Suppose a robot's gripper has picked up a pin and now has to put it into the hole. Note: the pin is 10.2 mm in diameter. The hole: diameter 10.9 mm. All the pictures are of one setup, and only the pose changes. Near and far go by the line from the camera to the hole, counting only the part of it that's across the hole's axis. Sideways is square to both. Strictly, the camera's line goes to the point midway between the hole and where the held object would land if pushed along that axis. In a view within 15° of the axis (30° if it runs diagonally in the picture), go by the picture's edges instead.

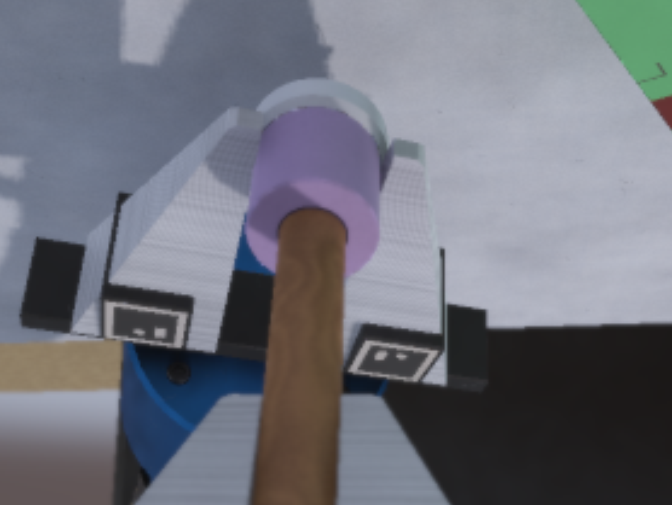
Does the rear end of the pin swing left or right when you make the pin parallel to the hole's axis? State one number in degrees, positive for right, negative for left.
0
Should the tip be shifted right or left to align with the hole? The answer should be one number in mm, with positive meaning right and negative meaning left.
0.0
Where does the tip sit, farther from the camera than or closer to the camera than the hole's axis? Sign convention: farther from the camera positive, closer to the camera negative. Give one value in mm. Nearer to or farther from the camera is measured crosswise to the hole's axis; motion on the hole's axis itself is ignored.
0.0

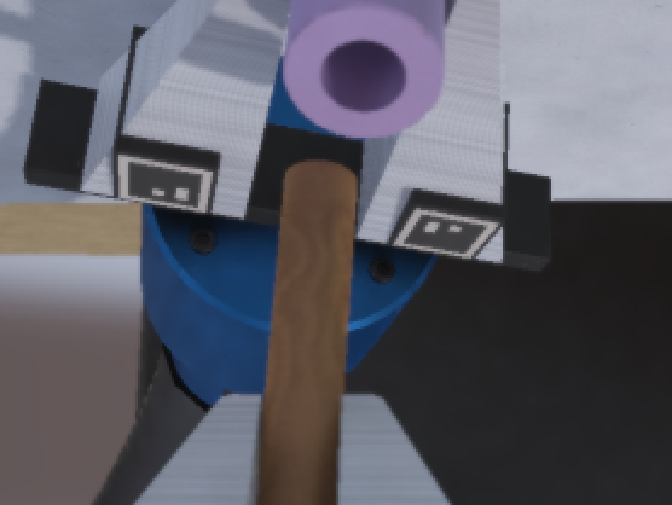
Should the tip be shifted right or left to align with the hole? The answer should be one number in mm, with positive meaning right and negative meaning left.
4.5
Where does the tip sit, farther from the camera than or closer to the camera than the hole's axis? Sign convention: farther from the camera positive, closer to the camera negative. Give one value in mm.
17.1

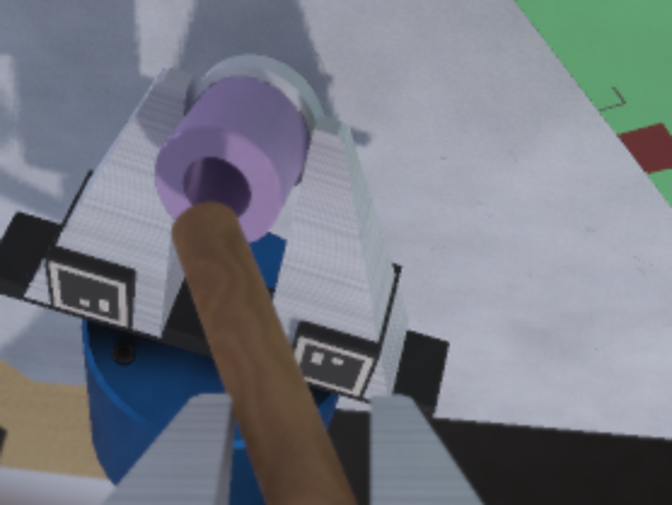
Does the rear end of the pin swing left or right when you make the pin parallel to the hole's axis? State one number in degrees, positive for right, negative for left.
-34
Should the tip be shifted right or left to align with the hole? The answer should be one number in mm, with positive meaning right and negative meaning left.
-1.5
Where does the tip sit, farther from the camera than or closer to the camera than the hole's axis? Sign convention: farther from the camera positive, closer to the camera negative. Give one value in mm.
0.7

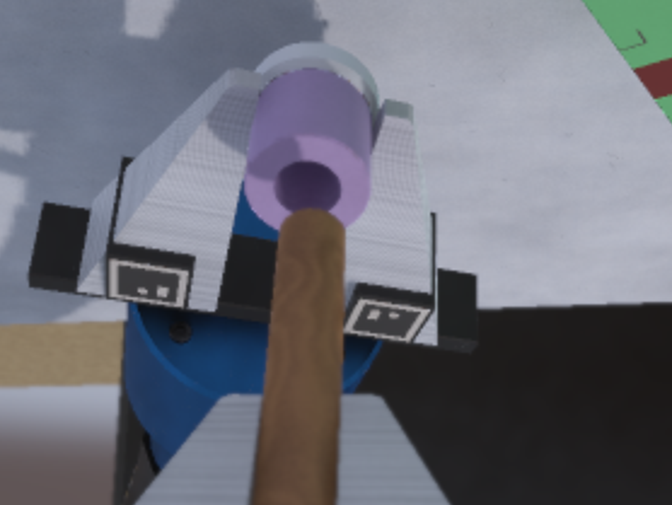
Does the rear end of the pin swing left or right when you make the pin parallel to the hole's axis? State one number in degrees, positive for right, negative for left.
0
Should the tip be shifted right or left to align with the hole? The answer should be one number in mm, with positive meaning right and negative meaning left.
-1.3
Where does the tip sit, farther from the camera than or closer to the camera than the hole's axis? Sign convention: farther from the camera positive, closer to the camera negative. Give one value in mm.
-0.6
